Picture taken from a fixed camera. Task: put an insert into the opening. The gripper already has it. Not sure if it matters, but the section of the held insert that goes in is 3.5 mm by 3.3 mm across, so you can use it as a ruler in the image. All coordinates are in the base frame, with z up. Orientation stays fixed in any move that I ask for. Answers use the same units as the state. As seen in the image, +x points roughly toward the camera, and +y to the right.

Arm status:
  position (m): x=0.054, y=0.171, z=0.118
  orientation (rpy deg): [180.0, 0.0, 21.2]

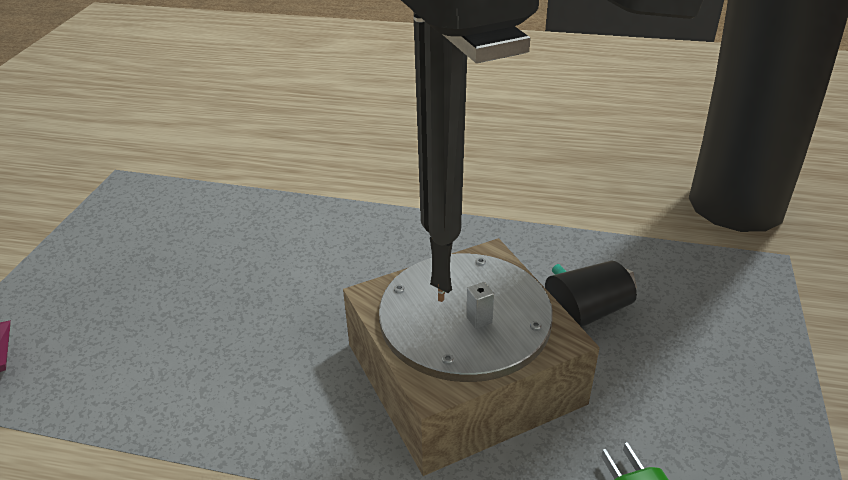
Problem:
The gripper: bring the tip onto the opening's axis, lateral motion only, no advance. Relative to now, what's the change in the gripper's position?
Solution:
x=-0.008, y=0.021, z=0.000

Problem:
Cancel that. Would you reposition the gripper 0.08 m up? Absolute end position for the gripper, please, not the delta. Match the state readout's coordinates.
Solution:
x=0.054, y=0.171, z=0.198
